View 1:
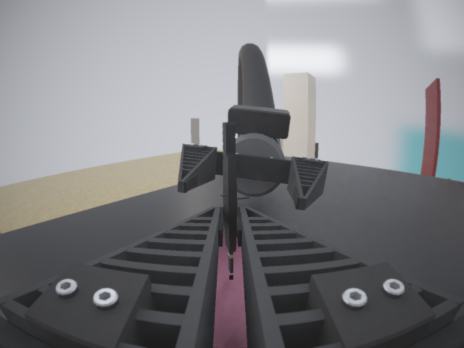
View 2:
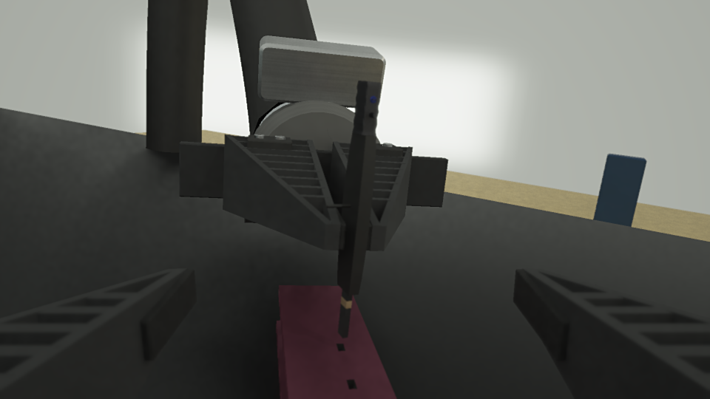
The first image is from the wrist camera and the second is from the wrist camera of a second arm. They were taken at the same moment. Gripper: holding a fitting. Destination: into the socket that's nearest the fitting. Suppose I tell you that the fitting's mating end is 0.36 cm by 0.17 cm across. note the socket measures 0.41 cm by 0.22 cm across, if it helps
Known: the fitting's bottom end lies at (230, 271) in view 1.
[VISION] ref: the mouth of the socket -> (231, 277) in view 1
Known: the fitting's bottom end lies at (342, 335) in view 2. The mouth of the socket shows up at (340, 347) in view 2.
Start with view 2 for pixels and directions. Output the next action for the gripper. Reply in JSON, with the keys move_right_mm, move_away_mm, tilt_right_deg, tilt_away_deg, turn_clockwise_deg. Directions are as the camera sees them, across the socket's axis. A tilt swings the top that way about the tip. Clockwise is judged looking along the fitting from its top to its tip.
{"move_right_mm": -0.2, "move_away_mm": 0.1, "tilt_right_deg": 0, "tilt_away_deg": 0, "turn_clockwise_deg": 15}
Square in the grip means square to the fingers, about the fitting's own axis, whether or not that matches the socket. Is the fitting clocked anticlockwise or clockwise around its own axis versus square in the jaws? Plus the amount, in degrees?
Hard to tell from this view: somewhere between 9° anticlockwise and 46° anticlockwise. I'd look again from closer, or from another side.
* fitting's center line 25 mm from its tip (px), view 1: (230, 228)
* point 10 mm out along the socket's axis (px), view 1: (231, 262)
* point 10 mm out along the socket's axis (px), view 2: (343, 316)
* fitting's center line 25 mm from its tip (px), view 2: (351, 254)
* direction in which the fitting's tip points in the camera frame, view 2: [-0.10, 0.97, 0.23]
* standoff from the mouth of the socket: 4.1 mm
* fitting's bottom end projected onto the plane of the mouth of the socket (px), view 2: (341, 347)
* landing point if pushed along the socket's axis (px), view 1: (230, 277)
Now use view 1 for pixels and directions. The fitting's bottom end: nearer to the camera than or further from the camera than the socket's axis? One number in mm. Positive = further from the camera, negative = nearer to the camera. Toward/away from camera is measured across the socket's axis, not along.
0.1
